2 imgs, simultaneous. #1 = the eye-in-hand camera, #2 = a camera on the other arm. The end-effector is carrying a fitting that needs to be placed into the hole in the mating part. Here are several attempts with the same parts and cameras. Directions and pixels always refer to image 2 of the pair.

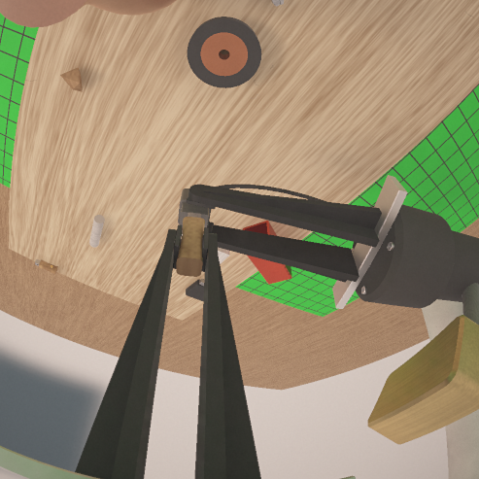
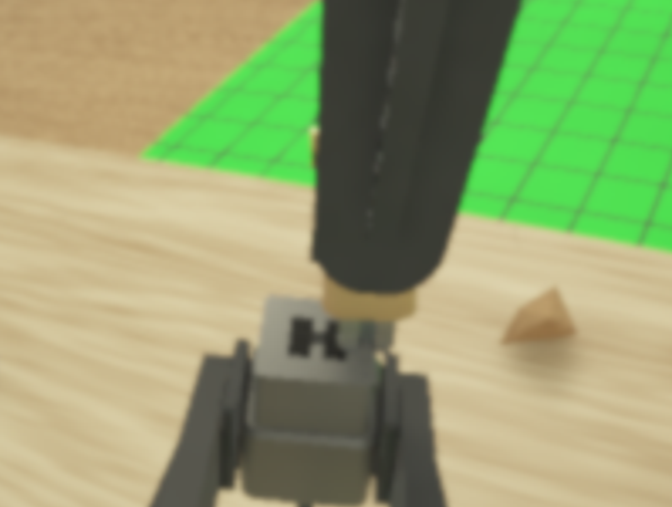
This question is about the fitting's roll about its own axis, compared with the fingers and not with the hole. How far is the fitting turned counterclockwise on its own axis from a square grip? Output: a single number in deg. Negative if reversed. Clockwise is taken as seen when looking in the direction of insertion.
0
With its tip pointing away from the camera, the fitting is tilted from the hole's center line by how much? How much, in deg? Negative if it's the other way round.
0
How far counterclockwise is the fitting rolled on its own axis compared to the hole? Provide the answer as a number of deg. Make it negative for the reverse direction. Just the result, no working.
2

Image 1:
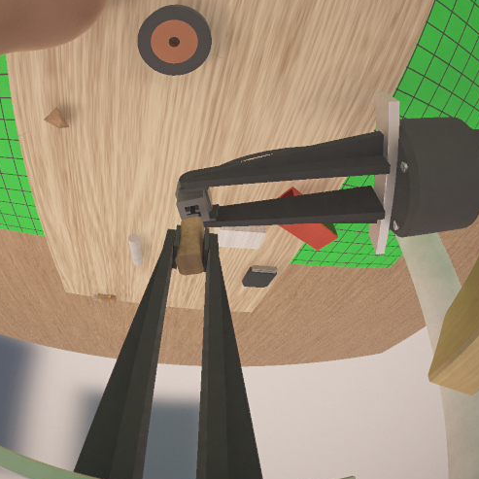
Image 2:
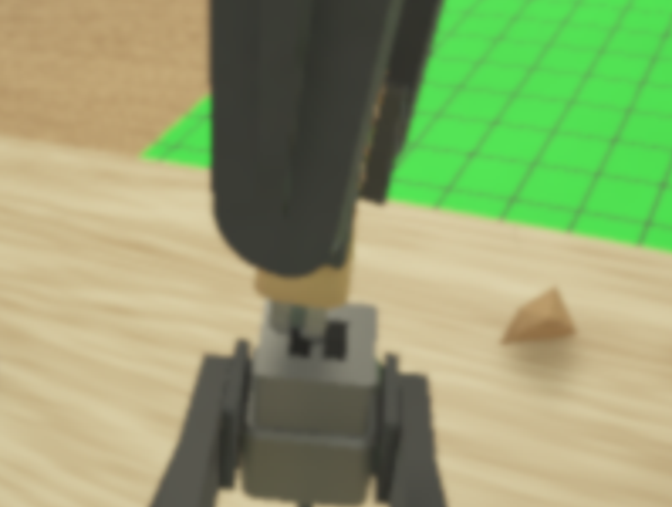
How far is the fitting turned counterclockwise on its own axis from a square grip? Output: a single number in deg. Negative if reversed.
17
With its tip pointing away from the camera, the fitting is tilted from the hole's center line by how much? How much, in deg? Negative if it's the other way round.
1
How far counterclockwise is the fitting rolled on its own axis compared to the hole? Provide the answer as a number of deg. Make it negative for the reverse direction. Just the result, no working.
-3
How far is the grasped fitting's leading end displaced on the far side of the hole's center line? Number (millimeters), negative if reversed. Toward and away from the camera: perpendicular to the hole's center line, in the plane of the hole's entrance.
0.3
